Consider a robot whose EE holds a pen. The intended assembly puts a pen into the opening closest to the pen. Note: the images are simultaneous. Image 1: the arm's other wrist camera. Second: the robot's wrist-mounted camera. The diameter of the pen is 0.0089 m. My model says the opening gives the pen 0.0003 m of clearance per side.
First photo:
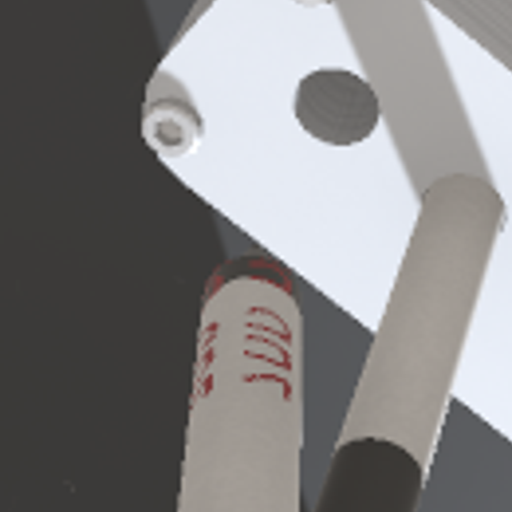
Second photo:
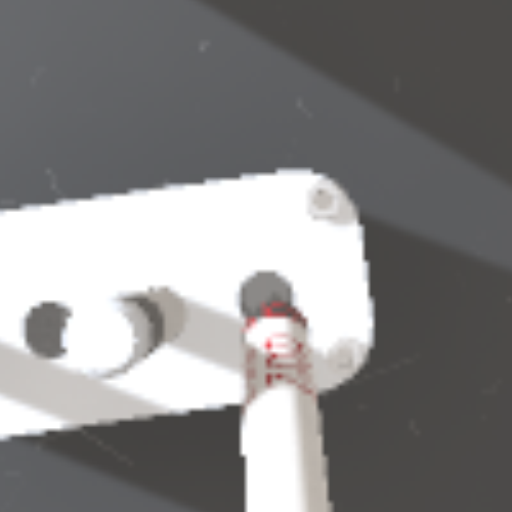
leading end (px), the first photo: [255, 248]
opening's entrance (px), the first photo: [336, 107]
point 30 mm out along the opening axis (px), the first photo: [266, 266]
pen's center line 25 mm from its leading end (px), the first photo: [249, 352]
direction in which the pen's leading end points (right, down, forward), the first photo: [0.03, -0.44, 0.90]
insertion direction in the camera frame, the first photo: [0.26, -0.62, 0.74]
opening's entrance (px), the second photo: [266, 299]
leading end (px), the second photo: [274, 296]
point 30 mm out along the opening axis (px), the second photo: [265, 304]
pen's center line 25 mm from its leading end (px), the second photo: [278, 365]
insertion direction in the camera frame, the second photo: [-0.03, -0.14, 0.99]
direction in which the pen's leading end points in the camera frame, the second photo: [-0.04, -0.46, 0.89]
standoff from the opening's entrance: 28 mm
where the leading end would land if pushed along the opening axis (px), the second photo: [273, 292]
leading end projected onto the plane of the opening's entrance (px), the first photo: [320, 104]

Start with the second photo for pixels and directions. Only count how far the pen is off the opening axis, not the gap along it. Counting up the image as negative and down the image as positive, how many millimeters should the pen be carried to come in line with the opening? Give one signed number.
+1 mm

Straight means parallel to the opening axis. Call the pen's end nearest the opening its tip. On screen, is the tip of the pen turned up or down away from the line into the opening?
up

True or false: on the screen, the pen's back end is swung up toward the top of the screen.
False

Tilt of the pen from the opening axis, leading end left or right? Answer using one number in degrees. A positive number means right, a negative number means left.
-1

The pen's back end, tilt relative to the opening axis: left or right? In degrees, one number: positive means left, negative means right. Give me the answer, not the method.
-1
